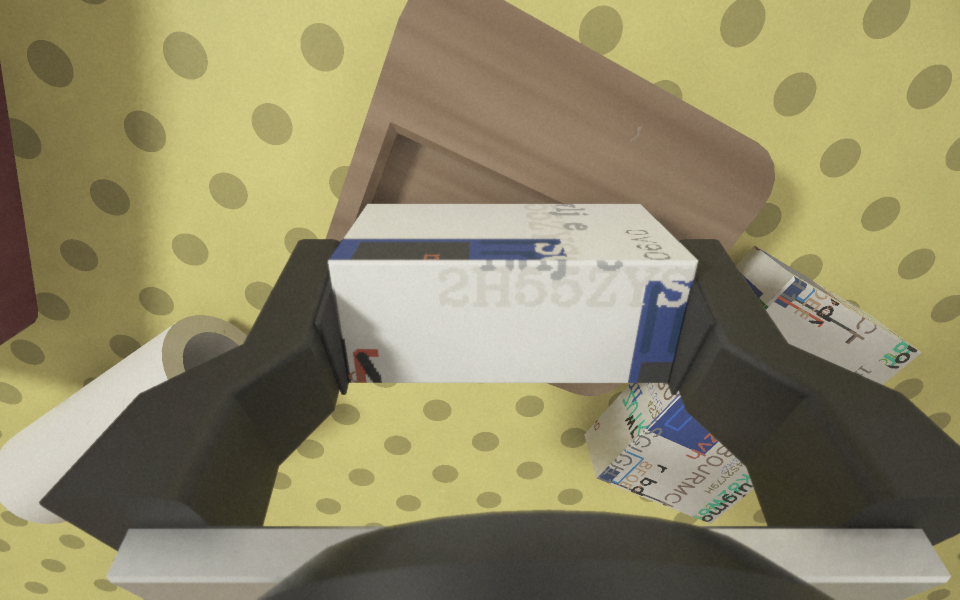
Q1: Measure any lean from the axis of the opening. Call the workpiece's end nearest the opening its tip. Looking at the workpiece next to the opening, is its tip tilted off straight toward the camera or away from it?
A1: Its tip is tilted off away from the camera.
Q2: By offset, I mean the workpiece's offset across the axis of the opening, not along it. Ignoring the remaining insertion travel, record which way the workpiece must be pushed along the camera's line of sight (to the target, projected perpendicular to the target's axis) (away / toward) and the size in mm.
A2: Toward, 1.0 mm
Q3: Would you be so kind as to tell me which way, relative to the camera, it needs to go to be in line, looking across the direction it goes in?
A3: Toward the camera
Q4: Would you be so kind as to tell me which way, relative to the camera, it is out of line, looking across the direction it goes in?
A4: Away from the camera
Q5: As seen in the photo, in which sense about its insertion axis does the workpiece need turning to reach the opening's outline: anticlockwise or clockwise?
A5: clockwise
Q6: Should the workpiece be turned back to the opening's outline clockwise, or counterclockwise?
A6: clockwise
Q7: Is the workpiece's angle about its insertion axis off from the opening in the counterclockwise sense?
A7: Yes.
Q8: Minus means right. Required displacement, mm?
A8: 1.5 mm
